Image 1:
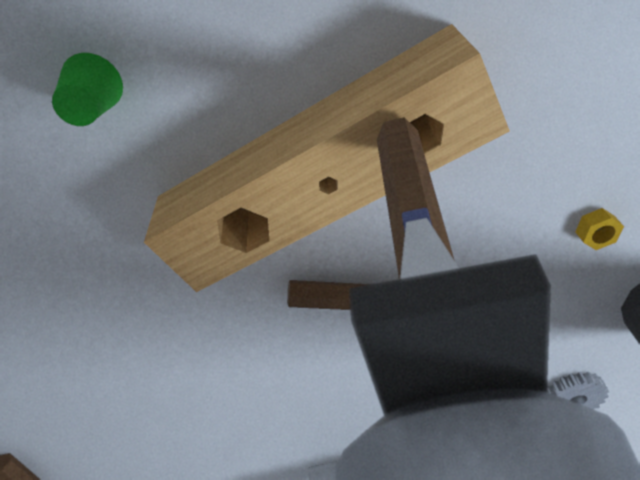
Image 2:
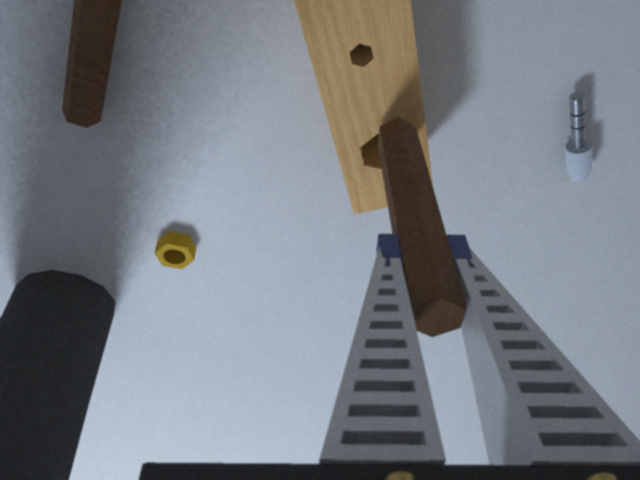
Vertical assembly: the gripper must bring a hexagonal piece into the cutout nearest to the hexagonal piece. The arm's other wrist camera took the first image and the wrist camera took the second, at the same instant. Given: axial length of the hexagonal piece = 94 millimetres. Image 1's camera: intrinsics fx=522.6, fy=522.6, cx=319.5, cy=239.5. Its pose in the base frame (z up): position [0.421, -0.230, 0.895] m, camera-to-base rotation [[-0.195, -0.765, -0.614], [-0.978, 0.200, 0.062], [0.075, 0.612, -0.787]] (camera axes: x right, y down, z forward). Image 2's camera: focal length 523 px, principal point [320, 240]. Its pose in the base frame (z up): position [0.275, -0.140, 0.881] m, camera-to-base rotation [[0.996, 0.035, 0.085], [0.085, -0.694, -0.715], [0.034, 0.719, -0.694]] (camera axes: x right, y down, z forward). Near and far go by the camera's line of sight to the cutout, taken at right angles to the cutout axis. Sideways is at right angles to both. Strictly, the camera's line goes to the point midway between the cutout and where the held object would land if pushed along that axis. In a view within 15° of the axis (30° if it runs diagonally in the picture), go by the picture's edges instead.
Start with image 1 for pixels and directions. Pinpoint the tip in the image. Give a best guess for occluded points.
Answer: [396, 134]

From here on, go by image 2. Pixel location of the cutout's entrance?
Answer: [381, 152]

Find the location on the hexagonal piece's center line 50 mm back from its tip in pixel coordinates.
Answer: [413, 214]

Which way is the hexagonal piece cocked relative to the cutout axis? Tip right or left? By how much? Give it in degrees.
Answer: Right, 1°

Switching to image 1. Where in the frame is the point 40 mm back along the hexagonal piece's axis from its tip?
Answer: [410, 195]

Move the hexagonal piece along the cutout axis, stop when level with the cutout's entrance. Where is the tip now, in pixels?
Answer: [395, 131]

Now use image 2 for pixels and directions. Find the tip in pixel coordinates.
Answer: [396, 135]

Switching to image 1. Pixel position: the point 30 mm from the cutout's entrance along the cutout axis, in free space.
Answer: [441, 173]

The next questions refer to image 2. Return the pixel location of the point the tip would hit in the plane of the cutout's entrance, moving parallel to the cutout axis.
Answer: [395, 131]

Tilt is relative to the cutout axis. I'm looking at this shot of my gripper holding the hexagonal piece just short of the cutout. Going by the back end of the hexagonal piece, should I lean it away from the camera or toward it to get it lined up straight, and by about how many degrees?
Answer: Away from the camera, 5°

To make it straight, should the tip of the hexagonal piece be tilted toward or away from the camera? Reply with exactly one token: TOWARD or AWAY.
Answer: TOWARD

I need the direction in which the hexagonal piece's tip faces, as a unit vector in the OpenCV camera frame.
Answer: [0.00, -0.66, 0.75]

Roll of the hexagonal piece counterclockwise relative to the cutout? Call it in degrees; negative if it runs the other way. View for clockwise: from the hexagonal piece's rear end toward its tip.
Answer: -15

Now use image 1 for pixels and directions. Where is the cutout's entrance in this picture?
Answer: [422, 135]

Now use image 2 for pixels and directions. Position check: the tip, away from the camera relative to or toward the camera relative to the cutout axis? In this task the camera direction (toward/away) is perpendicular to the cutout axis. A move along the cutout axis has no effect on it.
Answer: Toward

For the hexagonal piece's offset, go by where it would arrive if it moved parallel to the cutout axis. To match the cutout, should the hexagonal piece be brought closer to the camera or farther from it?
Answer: Farther

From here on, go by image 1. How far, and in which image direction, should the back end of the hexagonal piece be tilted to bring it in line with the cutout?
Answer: 5° to the right

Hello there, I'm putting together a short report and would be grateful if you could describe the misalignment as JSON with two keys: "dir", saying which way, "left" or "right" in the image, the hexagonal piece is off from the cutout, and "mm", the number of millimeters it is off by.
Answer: {"dir": "left", "mm": 8.8}

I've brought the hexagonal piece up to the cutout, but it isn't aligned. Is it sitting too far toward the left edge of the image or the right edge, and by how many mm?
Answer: The left edge, 8.8 mm
